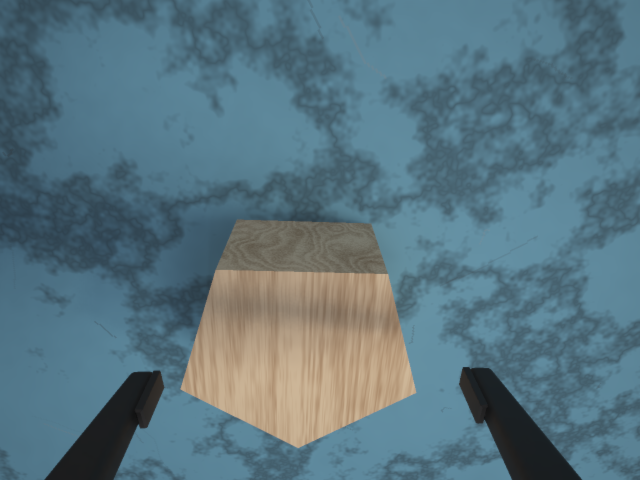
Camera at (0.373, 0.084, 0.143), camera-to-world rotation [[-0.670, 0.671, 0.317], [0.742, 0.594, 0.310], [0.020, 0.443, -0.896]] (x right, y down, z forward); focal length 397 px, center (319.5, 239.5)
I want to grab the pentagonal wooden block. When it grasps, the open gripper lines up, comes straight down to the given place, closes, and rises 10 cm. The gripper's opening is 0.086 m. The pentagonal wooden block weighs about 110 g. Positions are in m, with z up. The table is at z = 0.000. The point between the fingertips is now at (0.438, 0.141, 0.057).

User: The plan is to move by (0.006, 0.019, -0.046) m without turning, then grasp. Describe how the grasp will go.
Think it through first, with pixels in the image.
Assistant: Open fingertips: (233, 324) and (441, 322)
Their height above the table: 0.011 m
Way in: a finger hits the pentagonal wooden block at (219, 379).
Answer: A finger hits the pentagonal wooden block on the way in.
